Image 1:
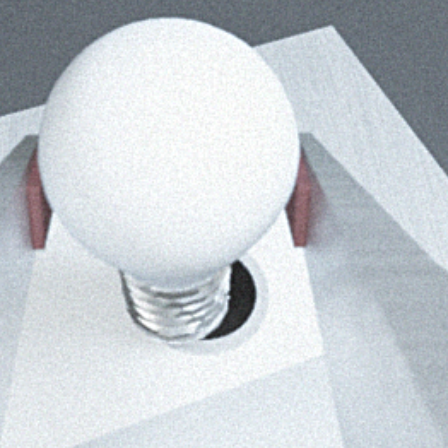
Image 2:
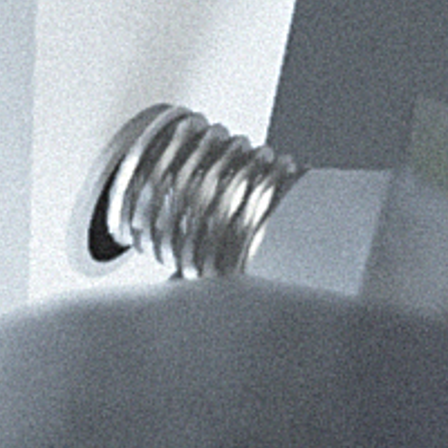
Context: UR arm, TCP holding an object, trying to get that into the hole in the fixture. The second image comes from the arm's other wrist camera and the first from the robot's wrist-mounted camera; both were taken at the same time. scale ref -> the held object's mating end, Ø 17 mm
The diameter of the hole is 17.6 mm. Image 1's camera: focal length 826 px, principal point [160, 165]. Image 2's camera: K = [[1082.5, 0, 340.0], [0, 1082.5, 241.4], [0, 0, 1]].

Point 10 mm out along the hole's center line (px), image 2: [209, 236]
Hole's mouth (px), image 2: [136, 194]
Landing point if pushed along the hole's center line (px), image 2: [136, 164]
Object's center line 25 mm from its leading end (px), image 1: [171, 205]
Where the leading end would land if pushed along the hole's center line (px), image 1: [176, 304]

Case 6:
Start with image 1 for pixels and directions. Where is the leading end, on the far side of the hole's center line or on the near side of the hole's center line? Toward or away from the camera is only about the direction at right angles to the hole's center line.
Near side

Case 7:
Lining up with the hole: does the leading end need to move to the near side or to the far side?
Far side
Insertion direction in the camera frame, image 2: [-0.86, -0.47, 0.22]
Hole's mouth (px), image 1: [203, 291]
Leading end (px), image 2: [150, 172]
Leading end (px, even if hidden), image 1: [176, 298]

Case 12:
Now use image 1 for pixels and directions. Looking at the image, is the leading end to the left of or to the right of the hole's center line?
Left

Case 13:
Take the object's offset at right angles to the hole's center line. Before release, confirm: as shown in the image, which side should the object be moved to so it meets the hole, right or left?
Right

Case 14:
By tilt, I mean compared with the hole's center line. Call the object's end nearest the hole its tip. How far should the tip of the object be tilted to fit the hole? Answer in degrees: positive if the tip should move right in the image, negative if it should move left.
-1.8°

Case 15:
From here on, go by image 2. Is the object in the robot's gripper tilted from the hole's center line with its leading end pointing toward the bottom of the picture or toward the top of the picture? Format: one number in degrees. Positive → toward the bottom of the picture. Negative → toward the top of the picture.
1.7

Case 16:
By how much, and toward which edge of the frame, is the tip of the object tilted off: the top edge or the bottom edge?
1.7° toward the bottom edge
